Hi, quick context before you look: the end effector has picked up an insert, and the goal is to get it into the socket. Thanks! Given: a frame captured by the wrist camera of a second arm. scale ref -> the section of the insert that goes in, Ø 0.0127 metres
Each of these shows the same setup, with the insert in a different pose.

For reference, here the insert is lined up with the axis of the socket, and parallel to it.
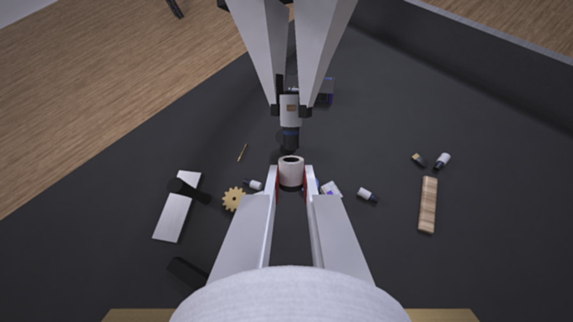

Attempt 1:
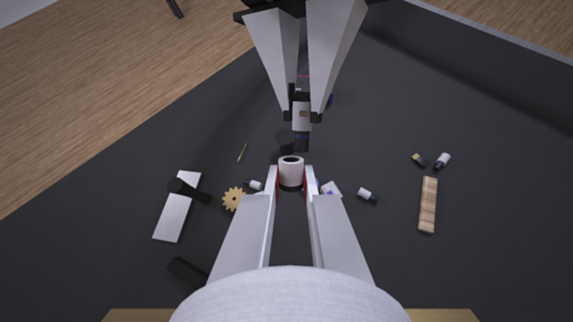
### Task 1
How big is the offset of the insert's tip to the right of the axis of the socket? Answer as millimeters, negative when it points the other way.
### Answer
9
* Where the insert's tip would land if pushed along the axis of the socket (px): [301, 155]
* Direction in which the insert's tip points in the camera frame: [-0.02, 0.96, 0.29]
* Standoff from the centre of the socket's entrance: 4 mm

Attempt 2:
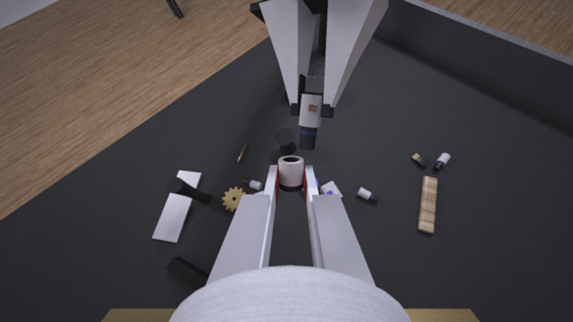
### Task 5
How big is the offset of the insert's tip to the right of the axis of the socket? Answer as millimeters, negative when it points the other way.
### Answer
13
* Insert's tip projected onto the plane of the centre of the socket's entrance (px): [306, 159]
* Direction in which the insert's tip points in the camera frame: [-0.09, 0.94, 0.34]
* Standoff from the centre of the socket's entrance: 10 mm

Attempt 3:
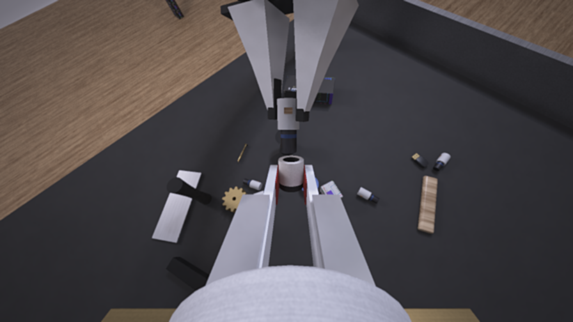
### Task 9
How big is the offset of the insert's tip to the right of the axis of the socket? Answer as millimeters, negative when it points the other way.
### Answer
-2
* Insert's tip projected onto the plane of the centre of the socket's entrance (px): [288, 160]
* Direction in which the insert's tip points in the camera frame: [0.01, 0.98, 0.22]
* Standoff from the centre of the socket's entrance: 7 mm

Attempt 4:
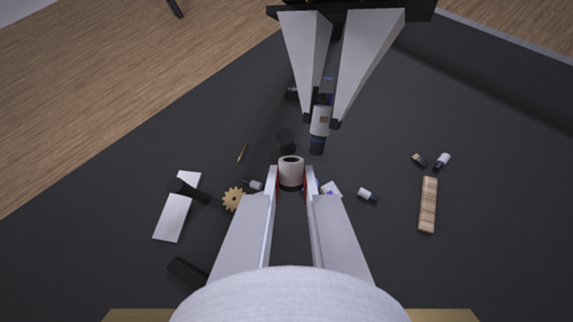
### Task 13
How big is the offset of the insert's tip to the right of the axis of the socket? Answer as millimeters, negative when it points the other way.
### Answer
21
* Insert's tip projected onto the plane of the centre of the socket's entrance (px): [315, 154]
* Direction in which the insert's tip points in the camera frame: [-0.11, 0.91, 0.40]
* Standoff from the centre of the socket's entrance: 1 mm

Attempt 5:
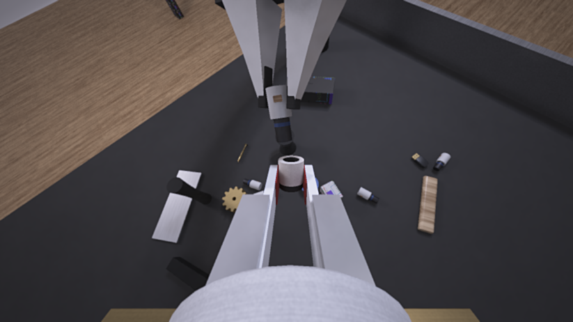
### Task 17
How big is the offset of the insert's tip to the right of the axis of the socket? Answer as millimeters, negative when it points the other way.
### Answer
-5
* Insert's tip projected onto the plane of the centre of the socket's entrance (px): [284, 159]
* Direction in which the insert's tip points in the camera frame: [0.14, 0.96, 0.24]
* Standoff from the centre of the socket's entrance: 16 mm
